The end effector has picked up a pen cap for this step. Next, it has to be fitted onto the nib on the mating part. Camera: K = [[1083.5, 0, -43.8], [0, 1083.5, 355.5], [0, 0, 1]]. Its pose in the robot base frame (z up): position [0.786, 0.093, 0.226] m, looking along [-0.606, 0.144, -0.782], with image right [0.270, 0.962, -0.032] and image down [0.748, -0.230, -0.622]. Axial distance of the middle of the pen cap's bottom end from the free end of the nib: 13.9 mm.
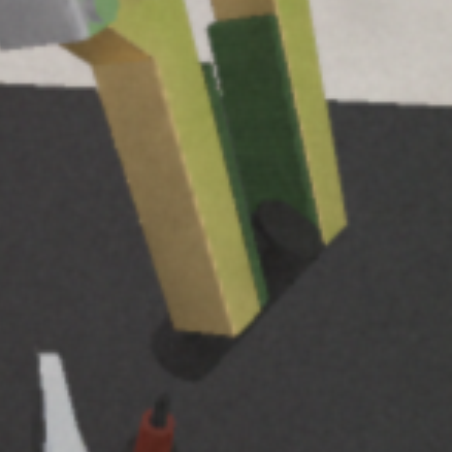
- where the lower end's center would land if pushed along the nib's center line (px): [169, 400]
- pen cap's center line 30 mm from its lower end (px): [279, 240]
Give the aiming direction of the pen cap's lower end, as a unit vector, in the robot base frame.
[-0.08, -0.42, -0.91]
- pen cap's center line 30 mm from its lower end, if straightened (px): [203, 235]
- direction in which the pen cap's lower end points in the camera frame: [-0.39, 0.60, 0.70]
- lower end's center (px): [178, 354]
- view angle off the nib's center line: 37.2°
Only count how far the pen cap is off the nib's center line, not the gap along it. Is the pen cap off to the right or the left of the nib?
It's off to the right.
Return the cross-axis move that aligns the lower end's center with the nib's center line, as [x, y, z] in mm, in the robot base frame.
[-1.2, -0.7, 0.0]
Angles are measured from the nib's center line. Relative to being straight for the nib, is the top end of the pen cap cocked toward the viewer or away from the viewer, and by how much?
Away from the viewer, 9.5°
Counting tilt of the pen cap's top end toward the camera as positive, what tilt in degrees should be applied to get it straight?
9.5°
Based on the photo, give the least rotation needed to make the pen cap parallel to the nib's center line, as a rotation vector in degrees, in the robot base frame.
[25, -5, 0]
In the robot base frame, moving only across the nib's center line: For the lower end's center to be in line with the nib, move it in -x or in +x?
-x
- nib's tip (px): [163, 396]
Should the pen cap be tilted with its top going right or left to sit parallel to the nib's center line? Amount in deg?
left, 23.3°
